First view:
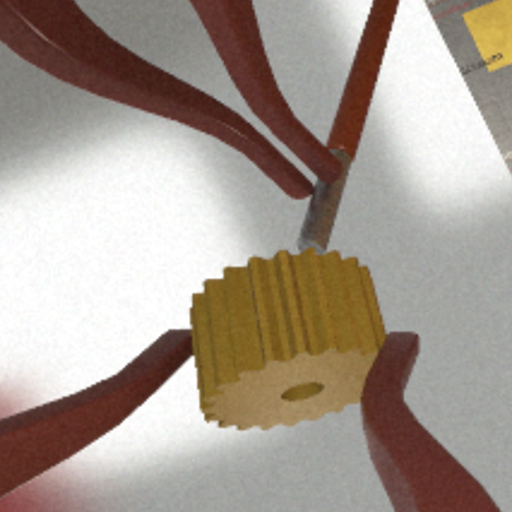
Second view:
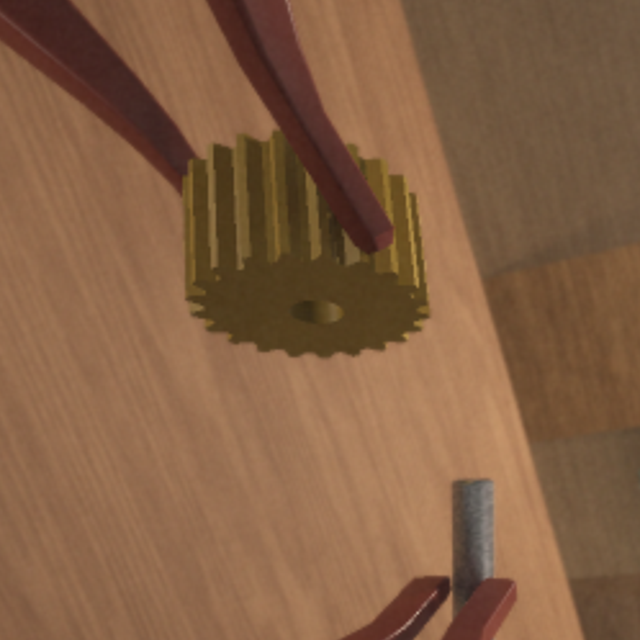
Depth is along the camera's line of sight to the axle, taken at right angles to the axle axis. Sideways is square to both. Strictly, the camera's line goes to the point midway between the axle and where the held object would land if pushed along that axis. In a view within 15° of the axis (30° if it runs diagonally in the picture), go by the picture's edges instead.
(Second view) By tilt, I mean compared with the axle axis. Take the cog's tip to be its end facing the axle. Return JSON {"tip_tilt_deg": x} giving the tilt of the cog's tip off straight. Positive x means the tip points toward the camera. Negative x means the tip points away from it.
{"tip_tilt_deg": 23.0}

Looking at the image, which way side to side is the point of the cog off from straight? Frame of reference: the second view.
Right

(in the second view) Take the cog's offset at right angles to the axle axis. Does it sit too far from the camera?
No.

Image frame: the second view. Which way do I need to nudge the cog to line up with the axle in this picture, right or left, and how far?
Right, 24 mm
